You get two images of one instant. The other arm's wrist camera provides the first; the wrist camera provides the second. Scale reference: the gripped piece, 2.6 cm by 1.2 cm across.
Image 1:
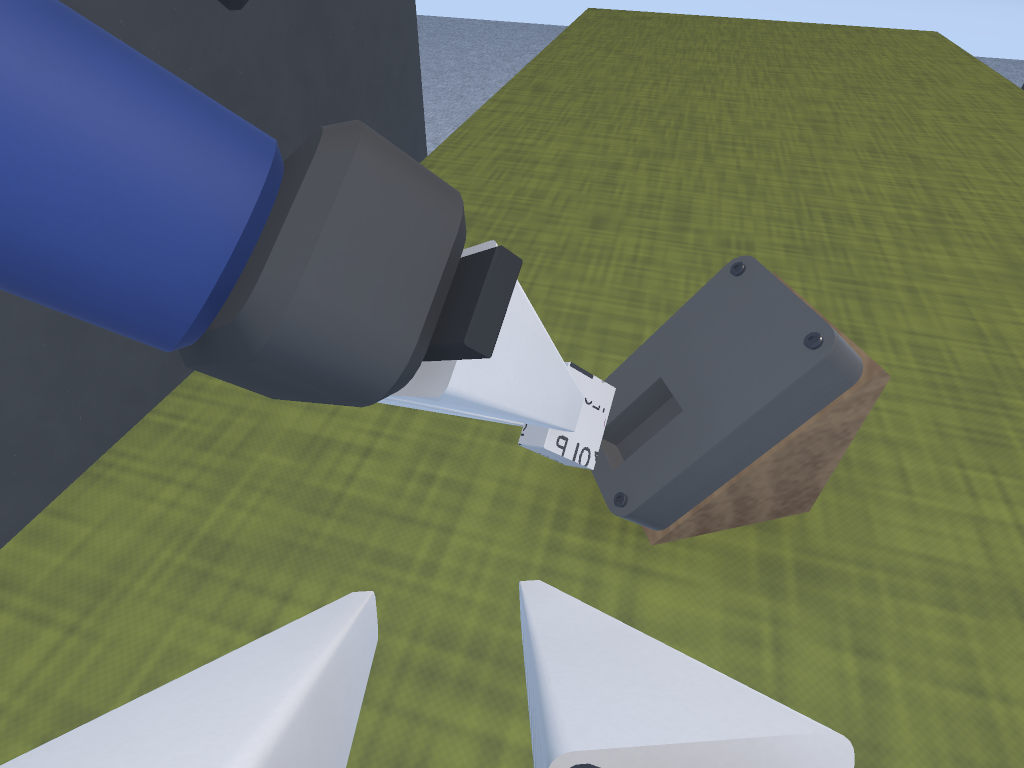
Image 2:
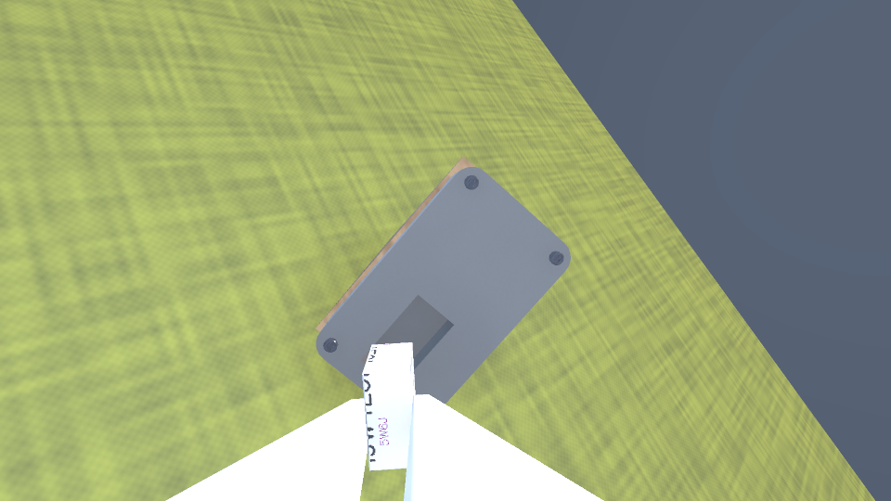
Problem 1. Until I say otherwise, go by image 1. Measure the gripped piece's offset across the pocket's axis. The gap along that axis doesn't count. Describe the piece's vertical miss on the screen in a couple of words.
Too far down
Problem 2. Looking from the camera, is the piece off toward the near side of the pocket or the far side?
Far side
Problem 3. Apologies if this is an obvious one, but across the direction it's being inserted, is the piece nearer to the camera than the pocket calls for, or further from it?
further
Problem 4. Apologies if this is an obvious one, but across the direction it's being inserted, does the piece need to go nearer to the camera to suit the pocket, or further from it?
nearer
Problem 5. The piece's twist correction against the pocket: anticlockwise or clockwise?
The twist correction is clockwise.
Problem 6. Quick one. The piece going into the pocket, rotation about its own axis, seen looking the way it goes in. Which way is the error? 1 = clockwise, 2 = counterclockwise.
2
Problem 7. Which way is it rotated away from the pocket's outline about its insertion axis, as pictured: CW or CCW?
CCW
